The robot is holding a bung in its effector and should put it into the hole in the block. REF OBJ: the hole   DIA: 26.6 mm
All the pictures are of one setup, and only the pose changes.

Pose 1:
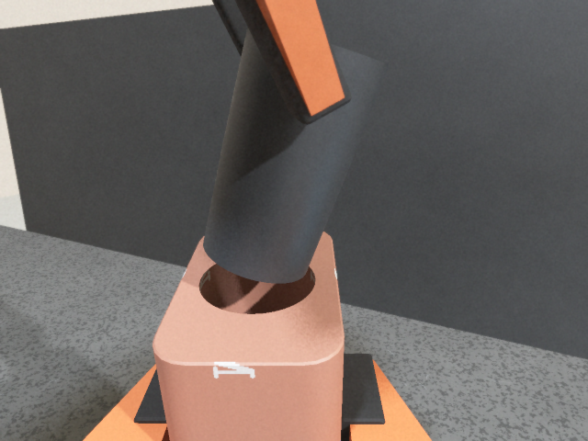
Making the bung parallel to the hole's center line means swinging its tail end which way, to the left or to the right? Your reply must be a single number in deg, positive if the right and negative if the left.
-18
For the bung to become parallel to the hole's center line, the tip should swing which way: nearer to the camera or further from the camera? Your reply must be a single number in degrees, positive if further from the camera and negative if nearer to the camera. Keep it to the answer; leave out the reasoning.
2
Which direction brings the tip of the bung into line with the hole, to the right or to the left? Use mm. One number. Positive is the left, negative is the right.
0
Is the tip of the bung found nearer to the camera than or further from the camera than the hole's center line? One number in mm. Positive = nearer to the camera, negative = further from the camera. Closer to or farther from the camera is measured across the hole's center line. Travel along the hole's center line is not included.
0
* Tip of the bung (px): (256, 254)
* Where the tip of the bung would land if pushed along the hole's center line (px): (257, 279)
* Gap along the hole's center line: 7 mm

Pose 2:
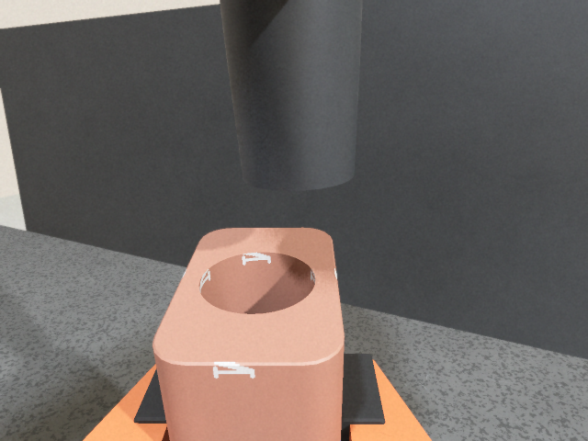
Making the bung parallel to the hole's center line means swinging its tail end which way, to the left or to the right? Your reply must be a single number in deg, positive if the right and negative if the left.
1
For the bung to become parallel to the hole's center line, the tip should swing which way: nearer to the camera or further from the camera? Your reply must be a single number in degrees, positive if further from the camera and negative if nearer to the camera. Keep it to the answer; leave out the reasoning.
4
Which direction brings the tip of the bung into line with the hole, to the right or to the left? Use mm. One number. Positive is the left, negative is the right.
10
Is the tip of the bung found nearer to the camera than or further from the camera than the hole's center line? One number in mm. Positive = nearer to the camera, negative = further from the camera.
-3
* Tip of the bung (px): (298, 174)
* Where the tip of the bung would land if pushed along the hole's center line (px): (299, 270)
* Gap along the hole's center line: 24 mm
